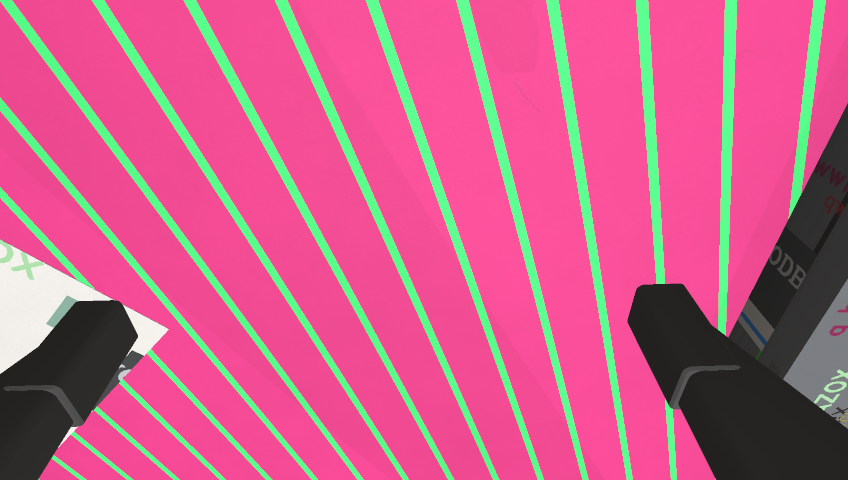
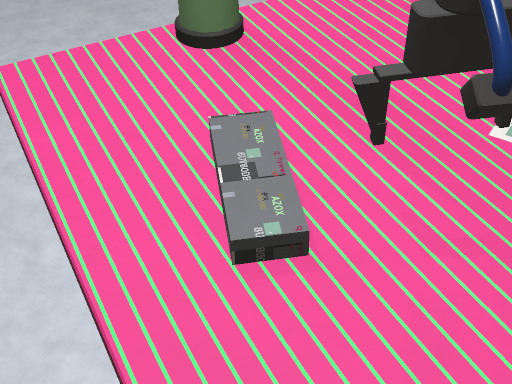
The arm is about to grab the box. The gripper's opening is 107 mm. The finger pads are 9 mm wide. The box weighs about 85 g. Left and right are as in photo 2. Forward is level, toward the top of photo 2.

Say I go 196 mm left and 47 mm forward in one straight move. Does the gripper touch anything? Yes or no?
No
